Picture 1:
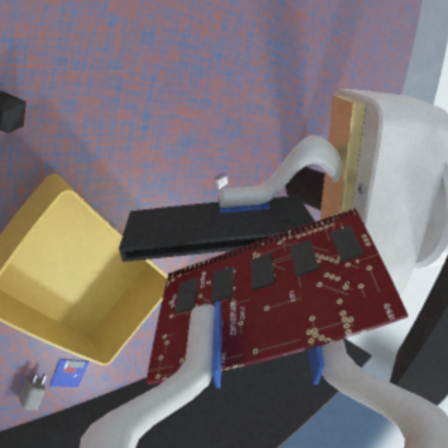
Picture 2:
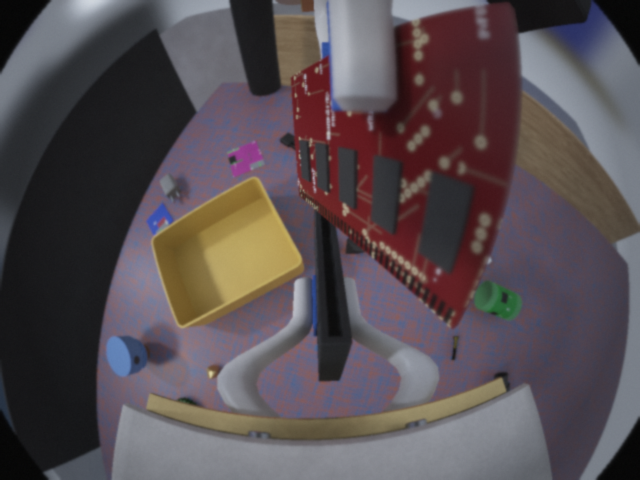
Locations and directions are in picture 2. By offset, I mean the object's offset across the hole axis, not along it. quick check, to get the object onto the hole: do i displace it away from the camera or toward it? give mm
away from the camera, 11.7 mm

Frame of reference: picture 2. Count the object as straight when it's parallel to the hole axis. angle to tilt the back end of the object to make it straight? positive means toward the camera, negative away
+7°

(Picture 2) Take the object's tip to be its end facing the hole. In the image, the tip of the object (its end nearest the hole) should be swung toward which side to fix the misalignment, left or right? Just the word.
left

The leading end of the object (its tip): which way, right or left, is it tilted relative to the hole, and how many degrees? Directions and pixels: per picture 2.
Right, 5°

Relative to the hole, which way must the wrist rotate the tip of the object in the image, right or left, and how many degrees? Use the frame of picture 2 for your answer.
Left, 5 degrees

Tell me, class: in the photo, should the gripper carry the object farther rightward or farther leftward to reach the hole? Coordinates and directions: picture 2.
It should carry it farther leftward.

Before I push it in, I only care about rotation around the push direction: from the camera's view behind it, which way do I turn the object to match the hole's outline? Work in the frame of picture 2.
Clockwise

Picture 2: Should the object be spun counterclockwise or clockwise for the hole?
Clockwise

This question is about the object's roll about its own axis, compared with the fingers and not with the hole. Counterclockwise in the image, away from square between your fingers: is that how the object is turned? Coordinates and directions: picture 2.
Yes

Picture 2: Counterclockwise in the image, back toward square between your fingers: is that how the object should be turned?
No

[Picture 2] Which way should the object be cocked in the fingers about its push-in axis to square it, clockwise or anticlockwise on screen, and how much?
clockwise, 23°
